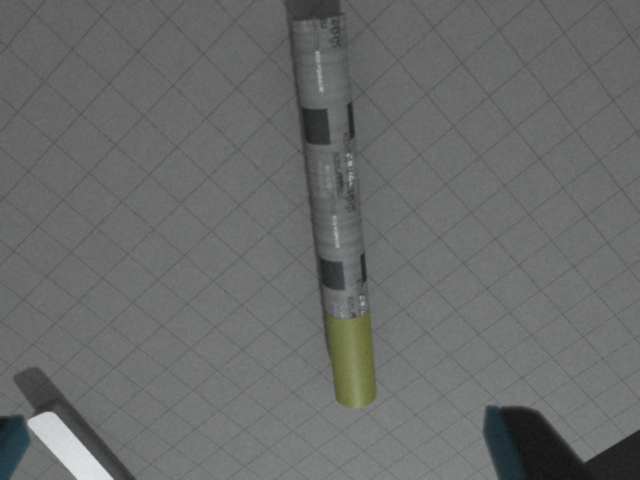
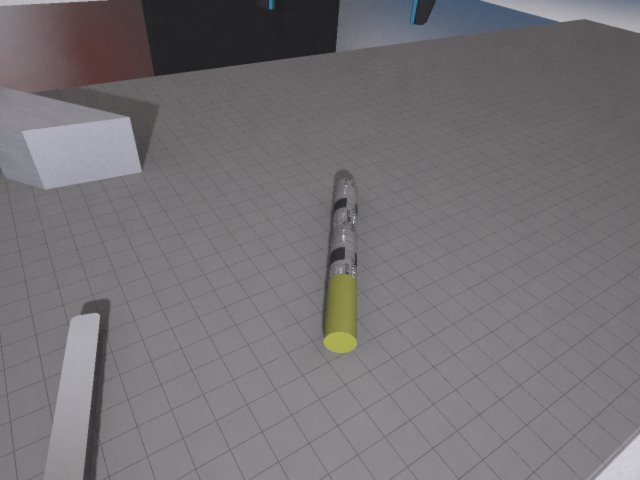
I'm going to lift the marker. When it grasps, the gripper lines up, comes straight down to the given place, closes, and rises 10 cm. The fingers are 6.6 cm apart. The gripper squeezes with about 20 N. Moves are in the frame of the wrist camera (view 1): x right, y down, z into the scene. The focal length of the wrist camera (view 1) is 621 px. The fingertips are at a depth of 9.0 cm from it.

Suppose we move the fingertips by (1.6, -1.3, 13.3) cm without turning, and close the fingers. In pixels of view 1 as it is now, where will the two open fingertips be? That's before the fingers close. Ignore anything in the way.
(247, 279) and (431, 275)

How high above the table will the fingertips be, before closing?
0.5 cm

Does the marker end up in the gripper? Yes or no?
Yes

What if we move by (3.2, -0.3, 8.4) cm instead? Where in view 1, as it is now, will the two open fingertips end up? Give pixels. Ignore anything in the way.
(283, 324) and (519, 320)

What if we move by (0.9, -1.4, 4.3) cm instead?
(164, 301) and (472, 295)

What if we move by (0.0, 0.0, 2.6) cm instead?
(94, 384) and (446, 377)

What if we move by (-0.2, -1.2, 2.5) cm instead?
(80, 319) and (435, 312)

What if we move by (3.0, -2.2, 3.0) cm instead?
(255, 264) and (598, 257)
